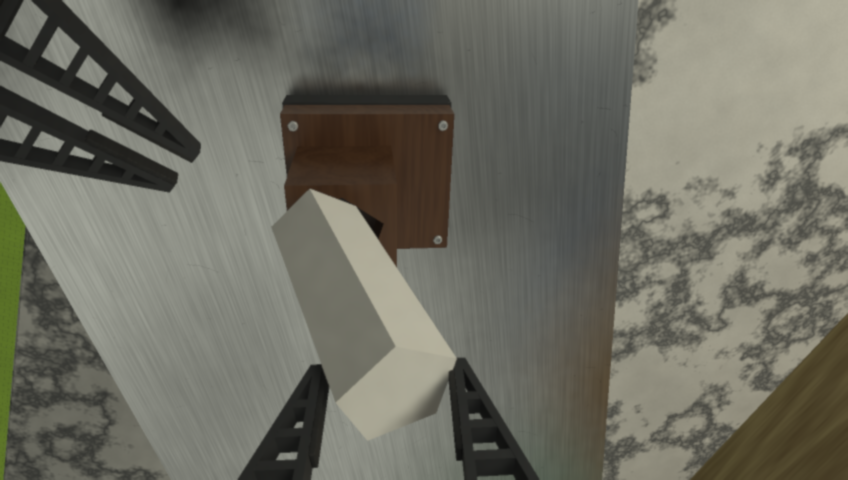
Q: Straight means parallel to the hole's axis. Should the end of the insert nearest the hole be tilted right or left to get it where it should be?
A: right
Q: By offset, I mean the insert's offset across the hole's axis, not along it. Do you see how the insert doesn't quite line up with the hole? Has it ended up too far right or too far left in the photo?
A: It's ended up too far left.
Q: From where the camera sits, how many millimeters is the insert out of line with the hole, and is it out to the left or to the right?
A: 11.0 mm, to the left
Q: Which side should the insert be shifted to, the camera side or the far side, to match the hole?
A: The far side, 8.5 mm.
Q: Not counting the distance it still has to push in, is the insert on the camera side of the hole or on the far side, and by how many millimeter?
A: On the camera side, 8.5 mm.
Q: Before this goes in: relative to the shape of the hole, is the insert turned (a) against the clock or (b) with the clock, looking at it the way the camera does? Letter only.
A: a
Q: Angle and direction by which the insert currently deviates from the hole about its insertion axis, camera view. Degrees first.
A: 5° counterclockwise
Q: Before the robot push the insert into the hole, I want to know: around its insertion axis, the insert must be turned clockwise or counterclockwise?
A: Clockwise
